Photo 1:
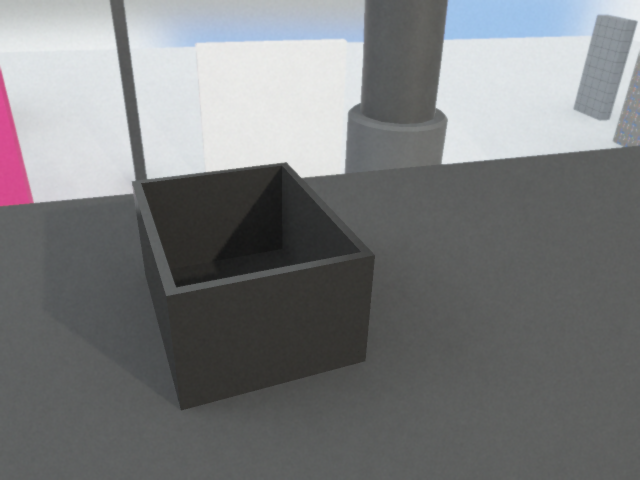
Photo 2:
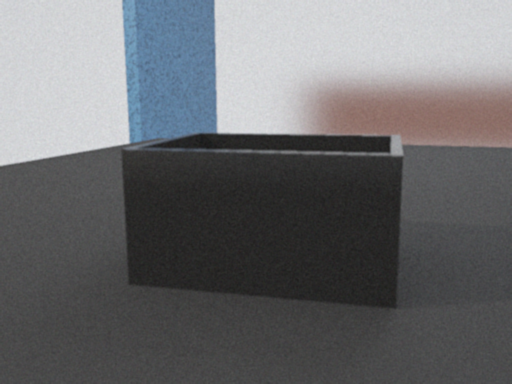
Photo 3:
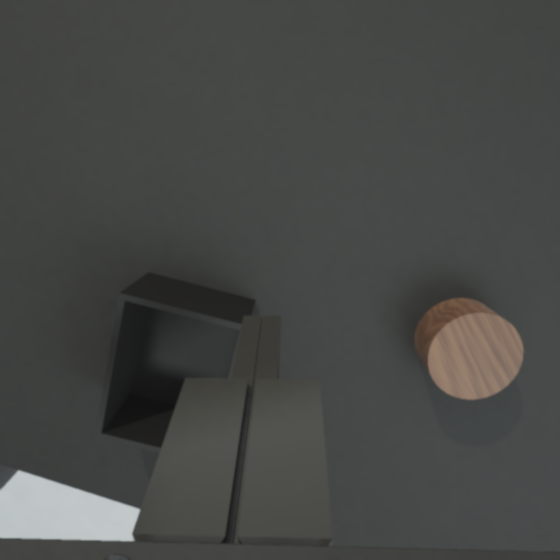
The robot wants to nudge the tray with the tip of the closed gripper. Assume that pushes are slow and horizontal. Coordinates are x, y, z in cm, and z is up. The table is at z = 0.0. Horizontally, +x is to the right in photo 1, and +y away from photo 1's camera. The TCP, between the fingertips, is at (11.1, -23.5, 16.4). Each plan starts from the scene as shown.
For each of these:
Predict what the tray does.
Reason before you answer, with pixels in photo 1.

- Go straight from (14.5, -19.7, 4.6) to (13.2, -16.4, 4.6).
Center of mass: (242, 276)
Path: (299, 325) to (267, 273)
The line of the push goes through the center of mass.
That leaves almost no lever to turn it.
Answer: It slides along with almost no turn.

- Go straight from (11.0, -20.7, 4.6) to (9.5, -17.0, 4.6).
Center of mass: (242, 276)
Path: (191, 342) to (170, 278)
Looking along the push, its line passes 3.6 cm left of the center of mass.
Pushing on the left turns it clockwise.
Answer: It slides, and turns clockwise by about 15° (seen from above).

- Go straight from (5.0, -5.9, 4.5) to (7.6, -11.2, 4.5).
Center of mass: (242, 276)
Path: (135, 167) to (157, 211)
Looking along the push, its line passes 3.0 cm right of the center of mass.
Pushing on the right turns it counterclockwise.
Answer: It slides, and turns counterclockwise by about 15° (seen from above).

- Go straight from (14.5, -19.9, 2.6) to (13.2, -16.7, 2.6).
Center of mass: (242, 276)
Path: (298, 373) to (268, 317)
The line of the push goes through the center of mass.
That leaves almost no lever to turn it.
Answer: It slides along with almost no turn.
